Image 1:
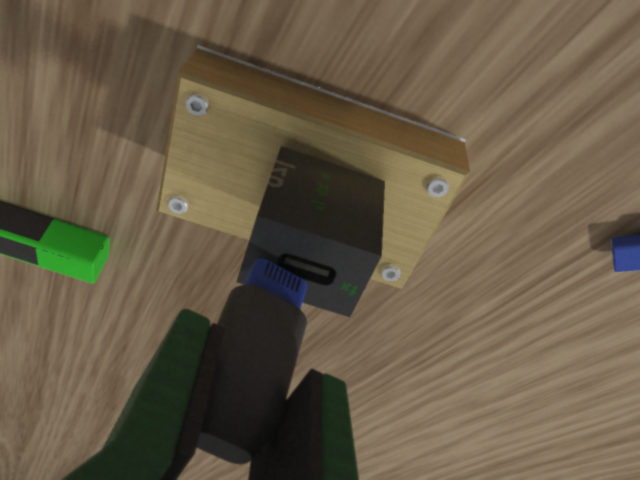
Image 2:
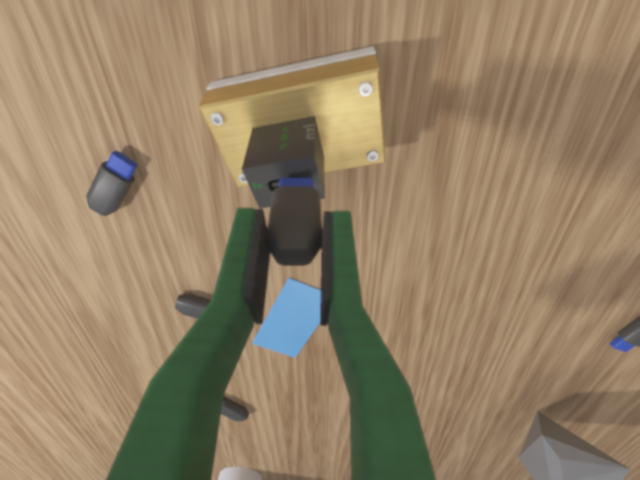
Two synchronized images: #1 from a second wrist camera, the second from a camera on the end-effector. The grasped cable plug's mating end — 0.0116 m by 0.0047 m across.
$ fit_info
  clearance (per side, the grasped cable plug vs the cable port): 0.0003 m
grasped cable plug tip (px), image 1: x=279, y=275
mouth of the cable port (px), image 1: x=306, y=269
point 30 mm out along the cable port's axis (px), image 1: x=281, y=392
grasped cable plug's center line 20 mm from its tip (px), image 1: x=251, y=357
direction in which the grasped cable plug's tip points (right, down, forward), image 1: [0.20, -0.67, 0.72]
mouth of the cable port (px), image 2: x=284, y=184
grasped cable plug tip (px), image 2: x=296, y=183
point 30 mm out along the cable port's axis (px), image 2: x=277, y=248
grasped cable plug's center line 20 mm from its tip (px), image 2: x=295, y=218
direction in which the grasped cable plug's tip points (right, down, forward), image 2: [-0.03, -0.65, 0.76]
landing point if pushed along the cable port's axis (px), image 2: x=296, y=179
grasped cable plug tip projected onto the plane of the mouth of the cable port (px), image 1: x=281, y=267
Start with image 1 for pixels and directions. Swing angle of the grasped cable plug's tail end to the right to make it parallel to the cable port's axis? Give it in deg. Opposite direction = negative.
4
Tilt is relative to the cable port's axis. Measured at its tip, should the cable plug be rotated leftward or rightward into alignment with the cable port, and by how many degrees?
Leftward, 4°
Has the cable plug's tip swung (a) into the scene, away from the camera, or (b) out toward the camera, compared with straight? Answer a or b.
b
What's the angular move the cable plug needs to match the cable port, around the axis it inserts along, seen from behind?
13 degrees counterclockwise
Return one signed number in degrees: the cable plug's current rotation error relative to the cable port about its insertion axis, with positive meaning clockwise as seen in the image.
13
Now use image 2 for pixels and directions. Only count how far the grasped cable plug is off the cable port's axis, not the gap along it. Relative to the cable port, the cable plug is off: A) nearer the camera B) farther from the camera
A
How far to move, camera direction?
2.9 mm away from the camera.
